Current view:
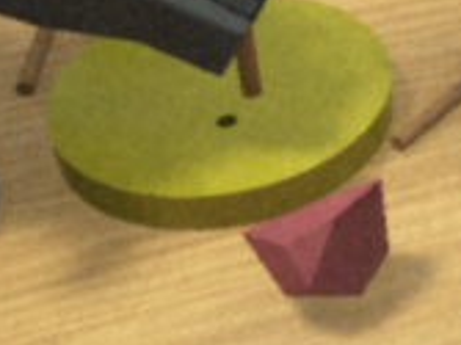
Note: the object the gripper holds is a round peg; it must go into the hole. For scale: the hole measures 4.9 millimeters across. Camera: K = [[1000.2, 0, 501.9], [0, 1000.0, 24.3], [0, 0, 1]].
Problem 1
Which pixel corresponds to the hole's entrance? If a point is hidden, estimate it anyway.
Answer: (226, 120)

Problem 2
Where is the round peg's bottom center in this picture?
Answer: (252, 92)

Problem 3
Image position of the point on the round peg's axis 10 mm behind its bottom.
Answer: (246, 57)

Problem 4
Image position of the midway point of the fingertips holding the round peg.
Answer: (252, 23)

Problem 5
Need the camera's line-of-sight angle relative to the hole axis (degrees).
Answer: 52°

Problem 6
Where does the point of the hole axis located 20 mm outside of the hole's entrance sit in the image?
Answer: (214, 51)

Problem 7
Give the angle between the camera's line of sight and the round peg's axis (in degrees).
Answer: 53°

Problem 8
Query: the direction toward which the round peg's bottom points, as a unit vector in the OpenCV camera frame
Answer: [-0.02, 0.83, 0.56]

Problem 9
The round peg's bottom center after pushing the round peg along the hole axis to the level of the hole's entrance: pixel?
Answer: (256, 121)

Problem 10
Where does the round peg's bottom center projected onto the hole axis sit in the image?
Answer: (220, 90)

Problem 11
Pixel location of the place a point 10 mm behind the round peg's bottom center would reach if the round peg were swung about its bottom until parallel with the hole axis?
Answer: (246, 56)

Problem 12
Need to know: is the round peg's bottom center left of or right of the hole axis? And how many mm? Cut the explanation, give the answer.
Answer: Right, 6.8 mm

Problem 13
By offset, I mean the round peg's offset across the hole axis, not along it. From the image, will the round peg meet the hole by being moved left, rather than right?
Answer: Yes

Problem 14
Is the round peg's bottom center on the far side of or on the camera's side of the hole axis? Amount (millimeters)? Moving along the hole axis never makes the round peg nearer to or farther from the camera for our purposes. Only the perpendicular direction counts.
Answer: Camera's side, 2.7 mm

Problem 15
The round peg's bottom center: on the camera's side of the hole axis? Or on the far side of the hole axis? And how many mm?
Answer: Camera's side, 2.7 mm

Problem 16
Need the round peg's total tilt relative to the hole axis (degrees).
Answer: 1°
